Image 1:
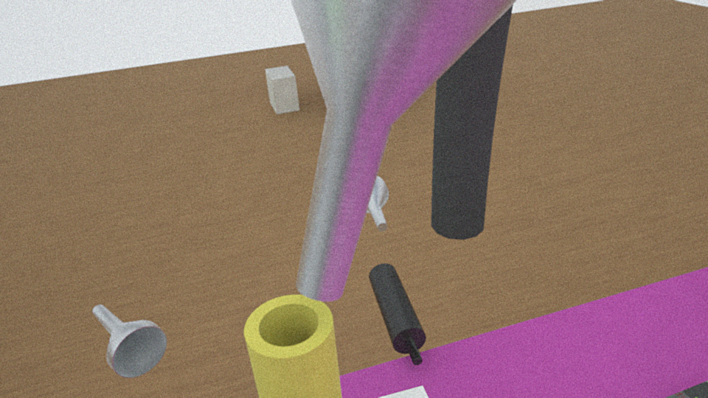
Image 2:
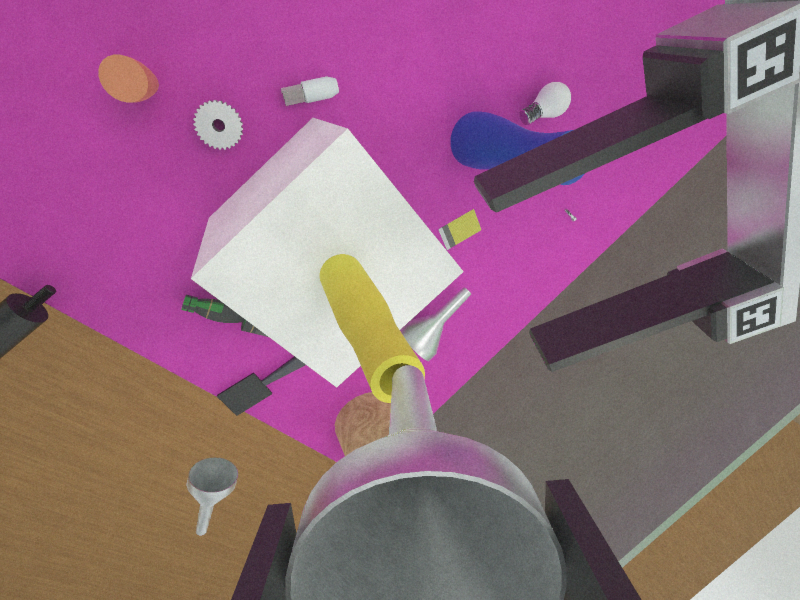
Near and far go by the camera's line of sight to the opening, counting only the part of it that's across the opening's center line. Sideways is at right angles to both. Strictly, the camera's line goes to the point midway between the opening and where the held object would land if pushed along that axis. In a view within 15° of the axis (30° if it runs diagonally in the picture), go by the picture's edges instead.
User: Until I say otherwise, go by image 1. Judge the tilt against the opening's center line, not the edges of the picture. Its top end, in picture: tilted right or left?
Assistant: right
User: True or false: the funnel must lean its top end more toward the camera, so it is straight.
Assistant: True
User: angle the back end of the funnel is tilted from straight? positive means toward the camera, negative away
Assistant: -8°
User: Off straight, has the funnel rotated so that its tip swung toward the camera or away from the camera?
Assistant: Toward the camera
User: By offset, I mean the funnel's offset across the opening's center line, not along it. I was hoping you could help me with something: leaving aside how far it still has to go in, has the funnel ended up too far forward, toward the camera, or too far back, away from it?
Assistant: forward
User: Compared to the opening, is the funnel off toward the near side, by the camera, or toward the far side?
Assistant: Toward the near side, 4.6 mm.
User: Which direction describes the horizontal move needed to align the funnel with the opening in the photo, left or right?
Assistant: Left
